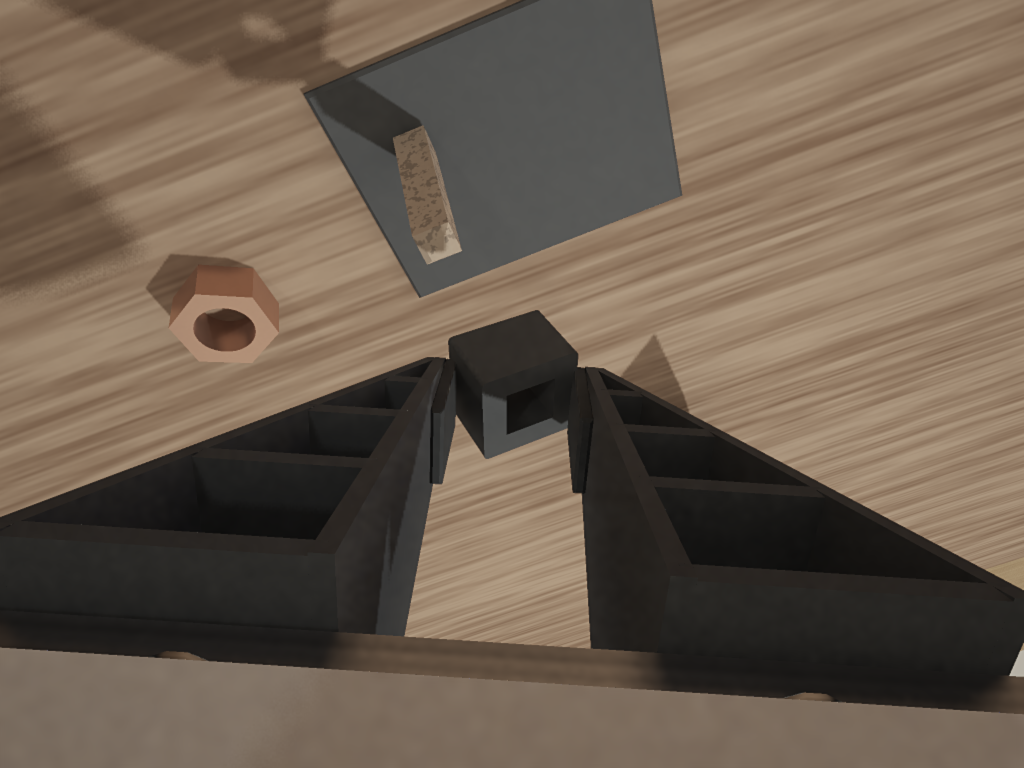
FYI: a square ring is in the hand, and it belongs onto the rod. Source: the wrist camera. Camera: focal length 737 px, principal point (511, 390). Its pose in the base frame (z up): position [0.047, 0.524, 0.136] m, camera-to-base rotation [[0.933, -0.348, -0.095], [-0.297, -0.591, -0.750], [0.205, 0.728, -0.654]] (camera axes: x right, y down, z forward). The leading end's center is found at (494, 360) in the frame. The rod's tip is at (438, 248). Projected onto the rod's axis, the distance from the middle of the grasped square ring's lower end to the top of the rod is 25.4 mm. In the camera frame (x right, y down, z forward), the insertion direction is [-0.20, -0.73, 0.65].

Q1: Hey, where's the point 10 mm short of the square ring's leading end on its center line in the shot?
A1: (527, 402)
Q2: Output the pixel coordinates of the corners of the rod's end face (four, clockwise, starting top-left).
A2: (422, 243), (445, 235), (453, 252), (432, 261)
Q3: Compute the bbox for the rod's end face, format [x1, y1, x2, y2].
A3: [422, 235, 453, 261]
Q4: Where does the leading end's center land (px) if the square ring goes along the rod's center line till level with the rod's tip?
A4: (466, 255)
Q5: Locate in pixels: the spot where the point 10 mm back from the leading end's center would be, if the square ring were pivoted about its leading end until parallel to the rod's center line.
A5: (508, 412)
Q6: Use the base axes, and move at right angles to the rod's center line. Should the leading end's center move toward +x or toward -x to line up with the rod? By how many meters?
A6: 0.004 m -x
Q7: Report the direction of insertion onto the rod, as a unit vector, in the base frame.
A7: [0.00, 0.00, -1.00]
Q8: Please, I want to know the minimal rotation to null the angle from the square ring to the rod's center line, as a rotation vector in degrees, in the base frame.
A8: [0, -17, 0]
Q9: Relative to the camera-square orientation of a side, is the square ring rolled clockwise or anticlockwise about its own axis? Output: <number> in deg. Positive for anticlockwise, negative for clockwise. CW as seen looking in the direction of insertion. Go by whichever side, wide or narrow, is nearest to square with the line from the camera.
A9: -27
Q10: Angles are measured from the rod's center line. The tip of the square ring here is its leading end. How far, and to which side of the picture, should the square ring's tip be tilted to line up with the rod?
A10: 16° to the right
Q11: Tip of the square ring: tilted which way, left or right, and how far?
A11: 16° to the left
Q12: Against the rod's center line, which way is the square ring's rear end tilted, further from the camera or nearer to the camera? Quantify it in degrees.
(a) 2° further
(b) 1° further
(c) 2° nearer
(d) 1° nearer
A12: c
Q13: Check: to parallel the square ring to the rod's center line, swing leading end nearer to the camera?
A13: Yes
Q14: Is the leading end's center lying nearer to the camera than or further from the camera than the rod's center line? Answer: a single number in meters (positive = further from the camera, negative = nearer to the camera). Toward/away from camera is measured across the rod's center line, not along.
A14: 0.003
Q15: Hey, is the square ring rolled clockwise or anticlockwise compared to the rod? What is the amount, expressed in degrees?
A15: 19° clockwise
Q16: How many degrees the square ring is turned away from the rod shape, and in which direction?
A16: 19° clockwise
